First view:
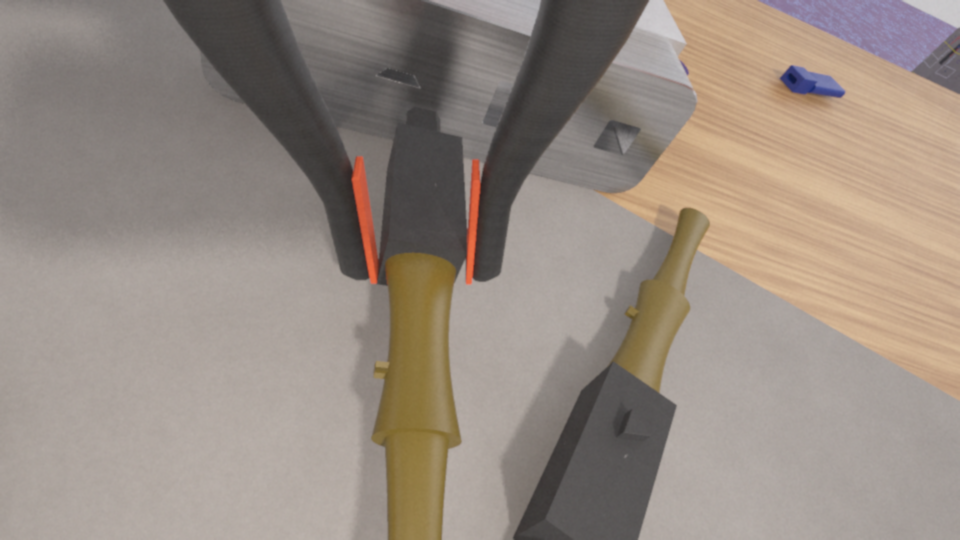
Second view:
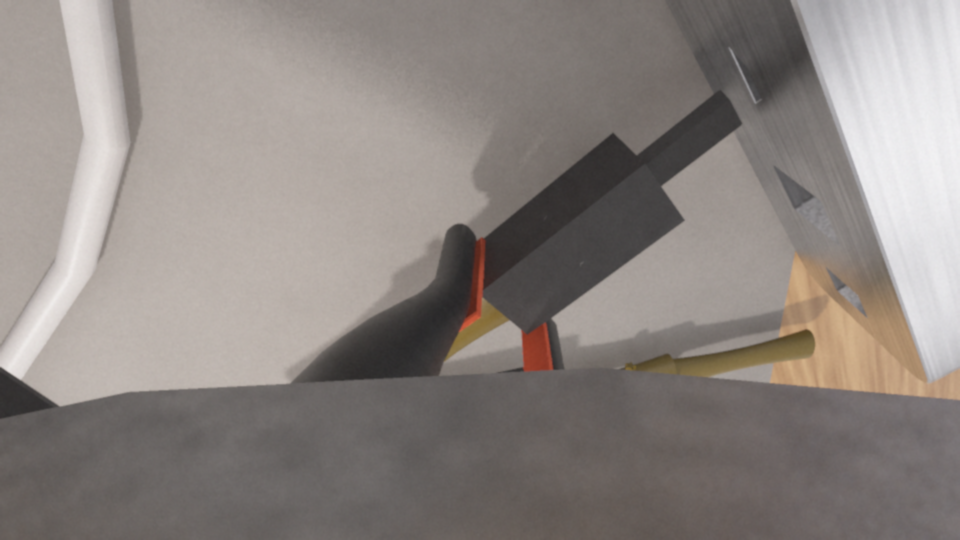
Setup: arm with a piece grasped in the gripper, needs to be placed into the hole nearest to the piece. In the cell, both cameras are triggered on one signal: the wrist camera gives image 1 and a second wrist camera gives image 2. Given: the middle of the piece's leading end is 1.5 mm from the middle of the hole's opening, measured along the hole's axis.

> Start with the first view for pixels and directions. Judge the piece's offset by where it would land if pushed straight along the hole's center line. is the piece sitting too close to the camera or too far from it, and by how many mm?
too far from the camera, 6.8 mm

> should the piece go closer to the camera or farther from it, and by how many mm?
closer to the camera, 6.8 mm

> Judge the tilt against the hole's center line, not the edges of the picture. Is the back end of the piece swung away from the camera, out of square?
No

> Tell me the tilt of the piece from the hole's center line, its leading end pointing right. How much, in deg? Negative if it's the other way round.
-1

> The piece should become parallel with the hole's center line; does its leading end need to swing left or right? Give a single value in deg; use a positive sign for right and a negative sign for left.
1
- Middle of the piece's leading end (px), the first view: (424, 111)
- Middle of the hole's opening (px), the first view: (399, 77)
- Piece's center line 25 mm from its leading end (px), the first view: (422, 187)
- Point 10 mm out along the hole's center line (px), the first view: (396, 105)
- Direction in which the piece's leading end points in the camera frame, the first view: [-0.05, -0.77, 0.64]
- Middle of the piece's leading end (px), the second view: (733, 110)
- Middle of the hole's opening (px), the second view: (748, 80)
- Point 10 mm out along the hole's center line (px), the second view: (680, 131)
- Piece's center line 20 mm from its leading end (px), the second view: (619, 198)
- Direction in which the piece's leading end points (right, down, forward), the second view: [0.75, -0.60, -0.27]
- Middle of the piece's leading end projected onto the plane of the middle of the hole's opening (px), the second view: (742, 103)
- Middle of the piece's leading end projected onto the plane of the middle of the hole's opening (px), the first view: (424, 107)

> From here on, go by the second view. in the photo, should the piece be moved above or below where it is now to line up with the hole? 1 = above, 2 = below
1

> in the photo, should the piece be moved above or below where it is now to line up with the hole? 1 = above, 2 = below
1
